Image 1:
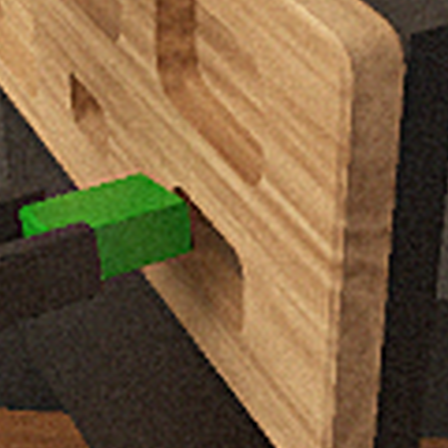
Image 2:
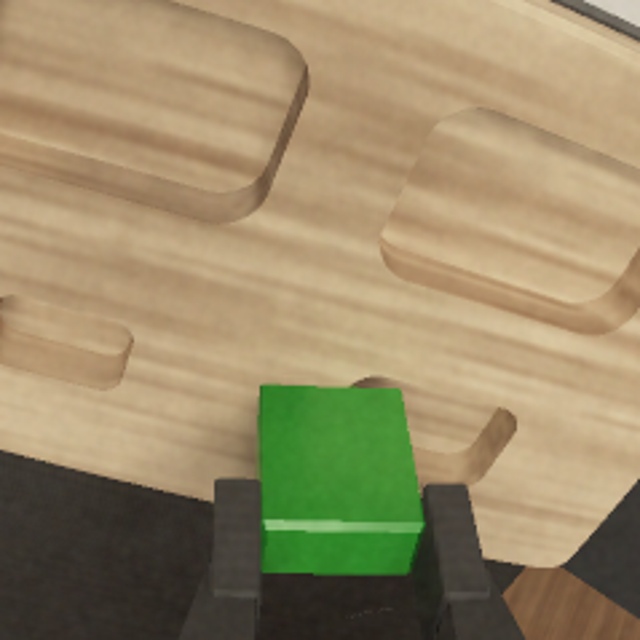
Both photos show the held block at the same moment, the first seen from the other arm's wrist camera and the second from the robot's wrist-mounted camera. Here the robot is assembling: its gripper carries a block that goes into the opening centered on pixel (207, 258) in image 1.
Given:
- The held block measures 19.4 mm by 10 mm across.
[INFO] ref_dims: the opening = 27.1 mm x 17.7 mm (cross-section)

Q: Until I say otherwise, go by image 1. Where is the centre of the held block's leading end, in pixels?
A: (169, 209)
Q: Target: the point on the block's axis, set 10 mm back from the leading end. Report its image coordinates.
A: (119, 225)
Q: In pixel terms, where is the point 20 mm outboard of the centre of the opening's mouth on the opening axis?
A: (101, 291)
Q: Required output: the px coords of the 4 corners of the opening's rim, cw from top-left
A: (172, 176), (244, 260), (243, 342), (174, 256)
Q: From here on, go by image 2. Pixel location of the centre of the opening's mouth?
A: (419, 436)
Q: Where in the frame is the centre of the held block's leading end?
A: (327, 409)
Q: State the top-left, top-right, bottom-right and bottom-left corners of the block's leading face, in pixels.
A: (264, 383), (396, 388), (387, 433), (260, 429)
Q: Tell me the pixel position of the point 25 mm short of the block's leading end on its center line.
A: (339, 552)
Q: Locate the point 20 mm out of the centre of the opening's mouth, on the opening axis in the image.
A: (438, 545)
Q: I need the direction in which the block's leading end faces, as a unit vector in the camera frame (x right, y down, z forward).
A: [0.00, -0.61, 0.79]
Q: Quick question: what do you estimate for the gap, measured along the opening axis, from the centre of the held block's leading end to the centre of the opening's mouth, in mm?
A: 0.2 mm
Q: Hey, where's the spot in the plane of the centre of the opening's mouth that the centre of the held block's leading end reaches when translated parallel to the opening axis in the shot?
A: (327, 408)
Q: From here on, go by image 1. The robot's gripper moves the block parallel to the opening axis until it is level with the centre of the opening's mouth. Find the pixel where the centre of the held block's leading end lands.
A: (170, 209)
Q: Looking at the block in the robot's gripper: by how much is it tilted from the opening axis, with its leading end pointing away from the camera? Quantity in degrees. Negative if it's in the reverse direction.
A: 0
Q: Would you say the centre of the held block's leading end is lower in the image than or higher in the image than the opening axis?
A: higher
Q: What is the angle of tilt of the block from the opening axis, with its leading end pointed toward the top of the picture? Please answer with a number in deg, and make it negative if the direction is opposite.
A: 0
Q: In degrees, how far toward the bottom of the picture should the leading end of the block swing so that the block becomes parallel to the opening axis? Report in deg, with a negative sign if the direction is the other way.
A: 0
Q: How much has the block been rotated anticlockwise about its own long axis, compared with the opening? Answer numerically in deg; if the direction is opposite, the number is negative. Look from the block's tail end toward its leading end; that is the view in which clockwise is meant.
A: 16
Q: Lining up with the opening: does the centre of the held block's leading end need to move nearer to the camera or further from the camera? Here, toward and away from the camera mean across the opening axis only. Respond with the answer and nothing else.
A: nearer
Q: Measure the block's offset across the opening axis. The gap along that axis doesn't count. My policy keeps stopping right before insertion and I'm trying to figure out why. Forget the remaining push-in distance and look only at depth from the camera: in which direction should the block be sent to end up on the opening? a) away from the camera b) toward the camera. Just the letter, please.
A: b
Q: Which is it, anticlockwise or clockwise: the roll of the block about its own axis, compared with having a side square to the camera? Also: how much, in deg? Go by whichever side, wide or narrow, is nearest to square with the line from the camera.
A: clockwise, 23 deg
